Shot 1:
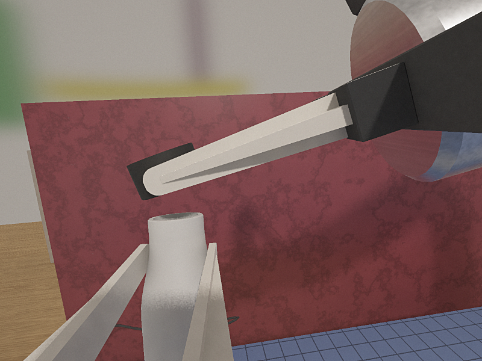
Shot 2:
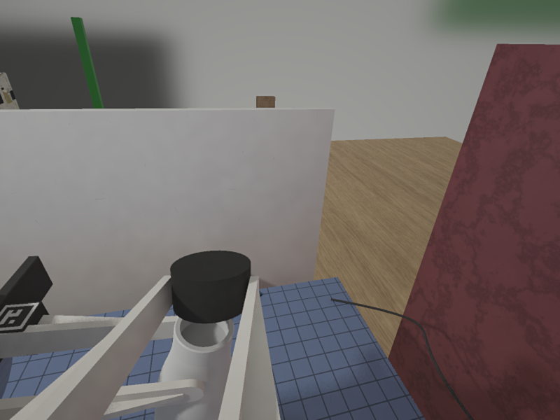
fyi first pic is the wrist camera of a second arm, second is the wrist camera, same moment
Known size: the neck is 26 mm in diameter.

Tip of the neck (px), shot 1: [176, 216]
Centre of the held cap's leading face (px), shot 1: [174, 186]
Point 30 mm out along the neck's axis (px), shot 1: [171, 154]
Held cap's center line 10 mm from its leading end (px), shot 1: [166, 167]
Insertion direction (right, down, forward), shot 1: [0.07, 1.00, 0.01]
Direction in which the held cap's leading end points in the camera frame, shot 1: [0.34, 0.92, 0.17]
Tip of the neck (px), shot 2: [205, 325]
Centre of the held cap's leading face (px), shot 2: [213, 301]
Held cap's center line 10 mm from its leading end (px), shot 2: [212, 279]
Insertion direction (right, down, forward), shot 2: [-0.21, 0.87, 0.44]
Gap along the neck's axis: 14 mm
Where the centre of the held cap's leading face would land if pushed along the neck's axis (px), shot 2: [209, 325]
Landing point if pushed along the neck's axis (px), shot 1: [176, 215]
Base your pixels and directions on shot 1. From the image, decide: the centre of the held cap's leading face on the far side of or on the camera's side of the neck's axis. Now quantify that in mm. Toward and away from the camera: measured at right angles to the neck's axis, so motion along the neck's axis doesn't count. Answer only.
2 mm to the far side
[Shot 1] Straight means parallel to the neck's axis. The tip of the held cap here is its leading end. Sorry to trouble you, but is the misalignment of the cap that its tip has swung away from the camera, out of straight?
Yes
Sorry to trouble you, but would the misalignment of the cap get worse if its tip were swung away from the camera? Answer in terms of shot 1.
Yes
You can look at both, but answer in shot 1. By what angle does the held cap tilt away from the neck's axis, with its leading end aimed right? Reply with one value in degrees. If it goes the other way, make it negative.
17.9
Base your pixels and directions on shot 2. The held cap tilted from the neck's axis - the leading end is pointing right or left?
Right
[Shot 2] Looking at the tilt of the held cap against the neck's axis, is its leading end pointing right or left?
Right
